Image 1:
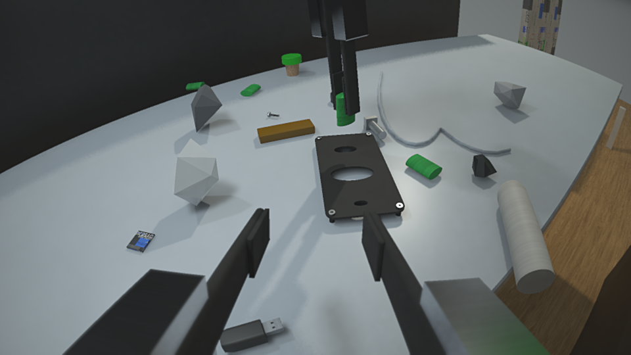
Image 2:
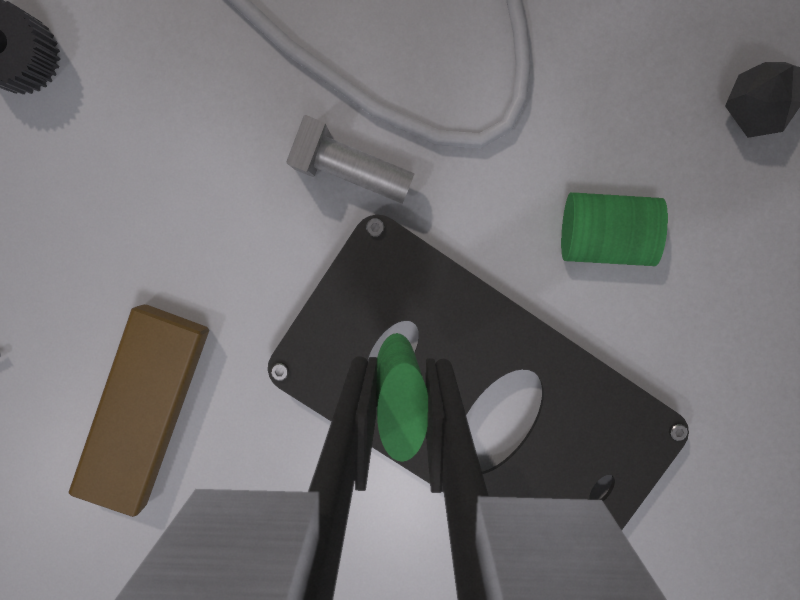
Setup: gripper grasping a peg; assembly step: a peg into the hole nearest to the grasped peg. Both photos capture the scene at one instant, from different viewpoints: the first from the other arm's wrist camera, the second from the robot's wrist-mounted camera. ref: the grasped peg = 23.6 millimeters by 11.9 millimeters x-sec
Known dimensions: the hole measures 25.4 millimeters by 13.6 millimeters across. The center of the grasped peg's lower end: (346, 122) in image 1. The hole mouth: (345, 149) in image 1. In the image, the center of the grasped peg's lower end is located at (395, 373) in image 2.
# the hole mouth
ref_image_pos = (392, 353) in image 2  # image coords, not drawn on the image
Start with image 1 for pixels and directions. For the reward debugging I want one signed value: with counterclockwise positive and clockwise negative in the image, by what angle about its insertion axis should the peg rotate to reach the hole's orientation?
-33°

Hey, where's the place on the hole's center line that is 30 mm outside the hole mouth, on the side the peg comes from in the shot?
(345, 125)

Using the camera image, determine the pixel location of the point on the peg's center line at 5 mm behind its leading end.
(346, 118)

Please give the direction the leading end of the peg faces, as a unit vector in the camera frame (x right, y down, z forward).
[0.07, 0.77, 0.63]

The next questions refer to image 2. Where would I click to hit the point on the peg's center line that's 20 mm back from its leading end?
(400, 396)

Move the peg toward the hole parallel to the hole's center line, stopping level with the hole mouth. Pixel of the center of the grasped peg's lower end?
(393, 350)

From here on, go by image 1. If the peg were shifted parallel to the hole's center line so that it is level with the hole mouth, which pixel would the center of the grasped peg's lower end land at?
(346, 149)
